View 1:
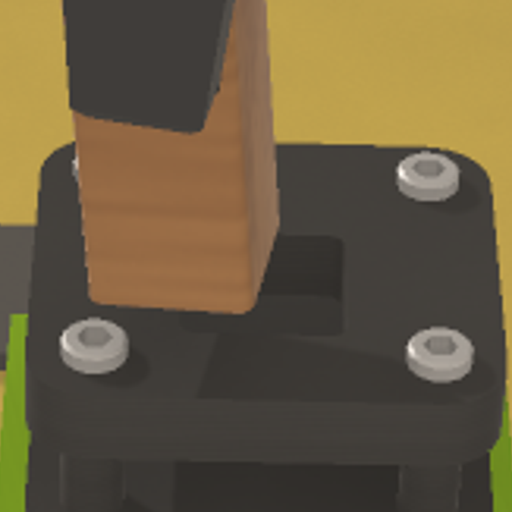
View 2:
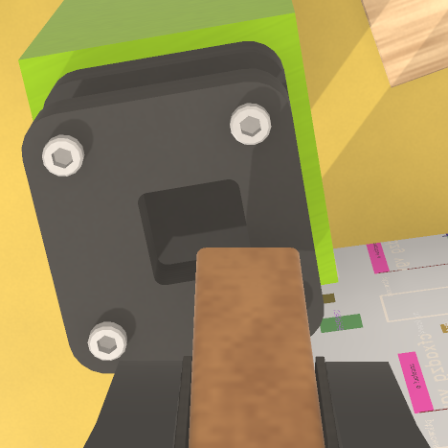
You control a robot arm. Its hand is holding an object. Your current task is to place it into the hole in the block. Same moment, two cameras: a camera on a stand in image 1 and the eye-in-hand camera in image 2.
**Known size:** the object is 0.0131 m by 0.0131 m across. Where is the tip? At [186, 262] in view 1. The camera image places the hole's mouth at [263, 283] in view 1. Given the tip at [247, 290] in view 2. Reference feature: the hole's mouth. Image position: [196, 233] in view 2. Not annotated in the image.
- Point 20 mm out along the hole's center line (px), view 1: [273, 80]
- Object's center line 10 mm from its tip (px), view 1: [178, 159]
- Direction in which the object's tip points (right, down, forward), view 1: [0.01, 0.82, 0.57]
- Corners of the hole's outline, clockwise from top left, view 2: [135, 194], [237, 177], [255, 270], [156, 286]
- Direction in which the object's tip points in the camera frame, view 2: [-0.03, -0.38, 0.93]
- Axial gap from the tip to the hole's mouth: 6 mm
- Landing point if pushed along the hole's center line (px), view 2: [246, 268]
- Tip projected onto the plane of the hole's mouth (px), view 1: [184, 324]

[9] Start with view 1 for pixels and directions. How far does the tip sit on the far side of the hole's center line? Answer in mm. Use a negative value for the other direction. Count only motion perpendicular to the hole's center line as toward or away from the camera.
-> -6

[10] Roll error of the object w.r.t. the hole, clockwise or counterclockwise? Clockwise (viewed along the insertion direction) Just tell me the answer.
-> Clockwise

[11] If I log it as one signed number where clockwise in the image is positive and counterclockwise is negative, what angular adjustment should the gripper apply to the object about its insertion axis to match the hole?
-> -10°

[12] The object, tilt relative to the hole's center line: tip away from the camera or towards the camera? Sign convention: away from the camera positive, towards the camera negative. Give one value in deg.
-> 0

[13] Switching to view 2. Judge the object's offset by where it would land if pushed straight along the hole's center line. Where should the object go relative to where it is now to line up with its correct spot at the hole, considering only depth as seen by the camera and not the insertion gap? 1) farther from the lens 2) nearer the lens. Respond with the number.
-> 2

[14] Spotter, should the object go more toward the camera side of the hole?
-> Yes
